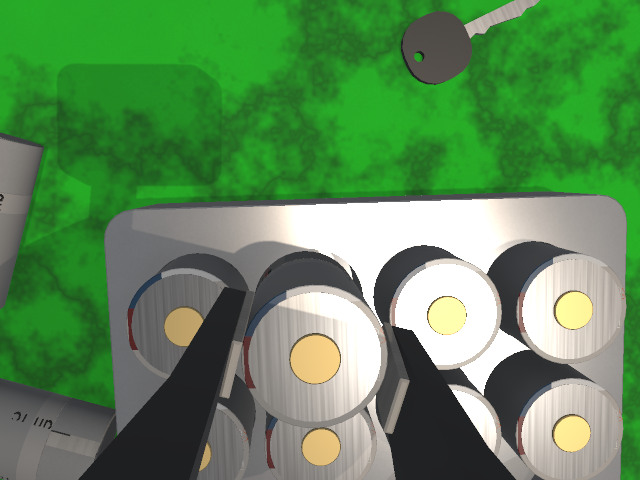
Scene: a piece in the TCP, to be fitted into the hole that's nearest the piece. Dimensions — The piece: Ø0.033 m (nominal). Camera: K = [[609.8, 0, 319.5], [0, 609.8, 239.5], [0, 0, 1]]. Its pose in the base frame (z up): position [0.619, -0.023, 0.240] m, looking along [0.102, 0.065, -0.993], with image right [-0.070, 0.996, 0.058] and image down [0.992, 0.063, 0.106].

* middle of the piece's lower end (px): (305, 301)
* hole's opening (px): (312, 299)
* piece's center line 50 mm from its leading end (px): (312, 344)
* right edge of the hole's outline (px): (363, 299)
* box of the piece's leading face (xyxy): [254, 251, 356, 351]
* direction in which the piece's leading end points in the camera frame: [-0.06, -0.11, 0.99]
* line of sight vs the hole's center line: 12 deg
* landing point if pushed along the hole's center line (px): (305, 298)
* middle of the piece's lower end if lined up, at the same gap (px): (313, 303)
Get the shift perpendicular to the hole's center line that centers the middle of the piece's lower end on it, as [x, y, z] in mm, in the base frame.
[0.4, 2.5, 0.0]
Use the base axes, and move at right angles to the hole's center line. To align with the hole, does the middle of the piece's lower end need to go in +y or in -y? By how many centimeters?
+y, 0.3 cm
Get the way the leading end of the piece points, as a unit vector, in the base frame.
[0.00, 0.00, -1.00]
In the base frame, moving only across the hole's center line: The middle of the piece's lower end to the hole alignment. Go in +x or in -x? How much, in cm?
0.0 cm
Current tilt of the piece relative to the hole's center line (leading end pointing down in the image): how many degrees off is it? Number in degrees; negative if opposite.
0
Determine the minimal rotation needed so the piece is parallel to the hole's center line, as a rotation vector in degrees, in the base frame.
[0, 0, 0]
